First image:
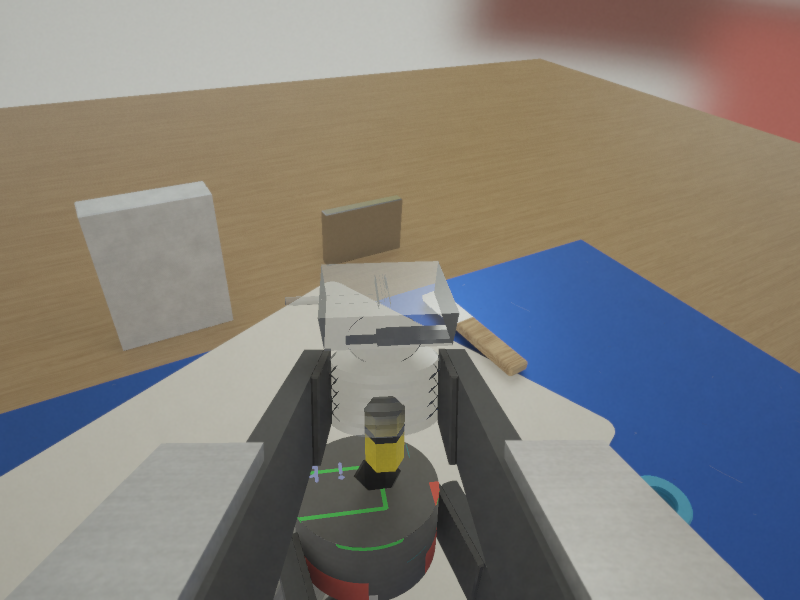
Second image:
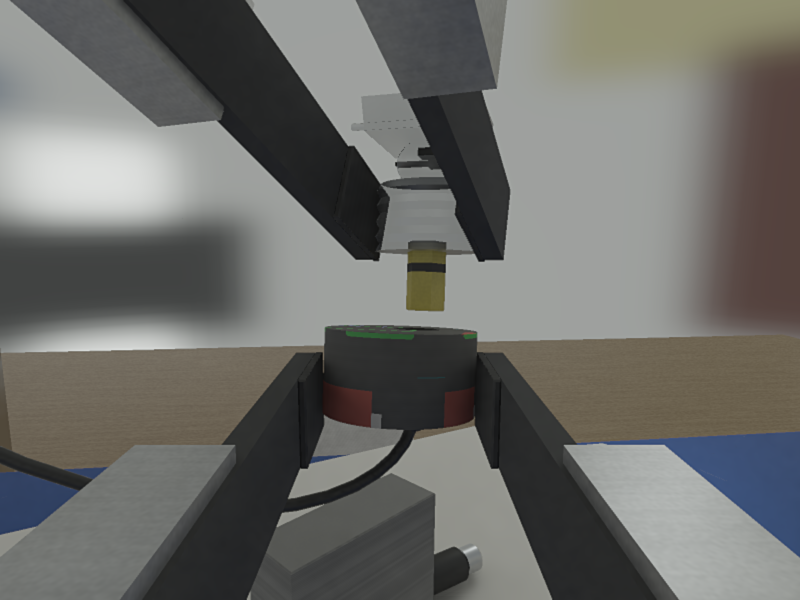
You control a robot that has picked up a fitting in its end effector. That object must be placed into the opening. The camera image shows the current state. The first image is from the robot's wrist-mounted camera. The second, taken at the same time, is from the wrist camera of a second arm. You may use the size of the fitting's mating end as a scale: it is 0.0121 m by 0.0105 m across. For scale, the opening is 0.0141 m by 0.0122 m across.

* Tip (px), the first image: (384,460)
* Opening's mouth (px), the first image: (377,473)
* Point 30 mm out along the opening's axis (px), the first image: (376,397)
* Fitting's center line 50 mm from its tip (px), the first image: (384,321)
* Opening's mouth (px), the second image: (417,329)
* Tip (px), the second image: (424,310)
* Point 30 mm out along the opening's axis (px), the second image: (420,230)
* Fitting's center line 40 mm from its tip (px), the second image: (429,178)
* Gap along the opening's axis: 5.7 mm
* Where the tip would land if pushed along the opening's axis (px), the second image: (424,329)
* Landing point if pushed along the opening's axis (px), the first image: (384,473)
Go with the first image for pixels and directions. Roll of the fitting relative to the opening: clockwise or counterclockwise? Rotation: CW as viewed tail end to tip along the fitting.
Clockwise
